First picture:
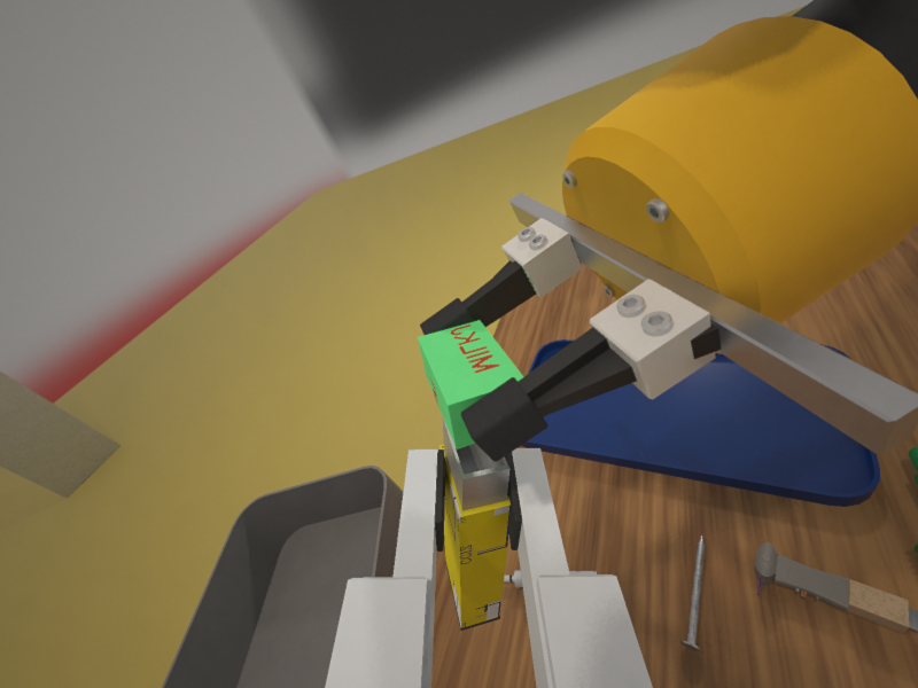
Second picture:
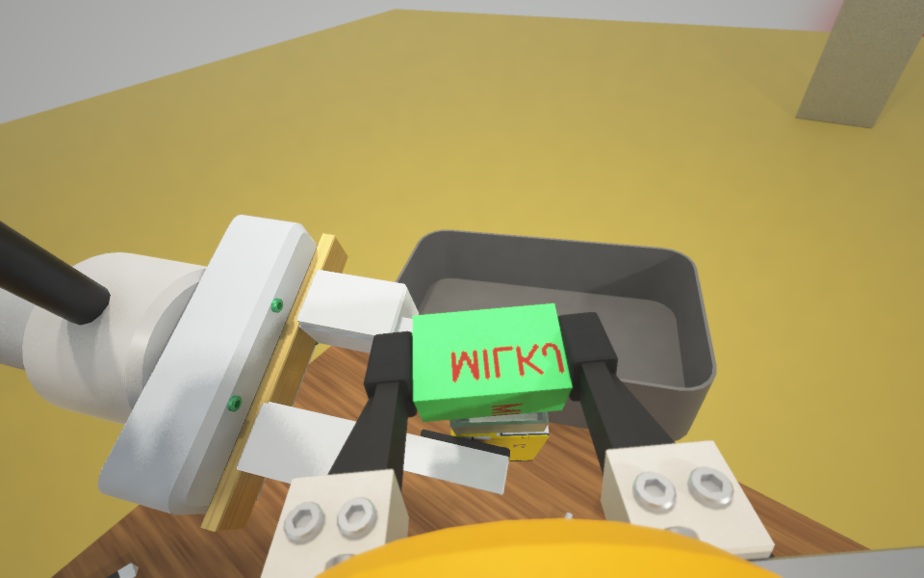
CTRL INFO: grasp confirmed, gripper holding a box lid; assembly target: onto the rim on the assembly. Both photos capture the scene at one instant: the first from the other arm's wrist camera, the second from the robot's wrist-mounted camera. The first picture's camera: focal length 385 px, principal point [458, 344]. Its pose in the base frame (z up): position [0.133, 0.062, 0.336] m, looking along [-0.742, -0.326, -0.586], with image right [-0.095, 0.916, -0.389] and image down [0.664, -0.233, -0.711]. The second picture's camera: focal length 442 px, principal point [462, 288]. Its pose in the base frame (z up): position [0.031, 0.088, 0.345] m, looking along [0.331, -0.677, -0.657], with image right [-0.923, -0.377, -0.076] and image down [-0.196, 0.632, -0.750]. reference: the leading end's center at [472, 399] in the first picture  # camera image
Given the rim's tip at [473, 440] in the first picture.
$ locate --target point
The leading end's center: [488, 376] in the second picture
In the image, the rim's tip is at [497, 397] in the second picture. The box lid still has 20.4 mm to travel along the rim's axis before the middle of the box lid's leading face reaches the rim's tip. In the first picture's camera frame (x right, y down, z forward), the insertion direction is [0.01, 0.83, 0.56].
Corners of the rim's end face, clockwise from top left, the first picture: [442, 415], [482, 407], [509, 468], [462, 479]
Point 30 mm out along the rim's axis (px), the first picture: [474, 369]
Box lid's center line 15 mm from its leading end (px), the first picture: [466, 359]
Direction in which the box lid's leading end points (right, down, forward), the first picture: [0.13, 0.82, 0.55]
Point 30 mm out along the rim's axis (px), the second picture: [496, 370]
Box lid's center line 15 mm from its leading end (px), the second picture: [487, 351]
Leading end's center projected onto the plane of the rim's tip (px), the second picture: [490, 393]
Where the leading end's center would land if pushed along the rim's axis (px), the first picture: [471, 445]
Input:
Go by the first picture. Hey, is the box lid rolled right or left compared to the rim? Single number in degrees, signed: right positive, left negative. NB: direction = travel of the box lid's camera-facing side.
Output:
3
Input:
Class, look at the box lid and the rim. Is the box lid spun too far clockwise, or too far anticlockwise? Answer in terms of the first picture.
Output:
anticlockwise
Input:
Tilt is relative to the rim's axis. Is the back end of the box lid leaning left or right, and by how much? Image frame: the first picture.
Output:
Left, 7°
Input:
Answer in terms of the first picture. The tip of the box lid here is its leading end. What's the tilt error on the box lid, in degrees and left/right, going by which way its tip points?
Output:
7° right
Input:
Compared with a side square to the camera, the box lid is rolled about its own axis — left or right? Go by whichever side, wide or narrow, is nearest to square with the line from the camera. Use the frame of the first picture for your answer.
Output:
Right
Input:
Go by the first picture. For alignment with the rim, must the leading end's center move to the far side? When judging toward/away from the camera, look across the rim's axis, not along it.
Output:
Yes
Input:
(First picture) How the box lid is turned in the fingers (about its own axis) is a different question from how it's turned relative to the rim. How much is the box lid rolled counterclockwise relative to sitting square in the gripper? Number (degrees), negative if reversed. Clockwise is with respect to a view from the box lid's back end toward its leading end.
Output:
0
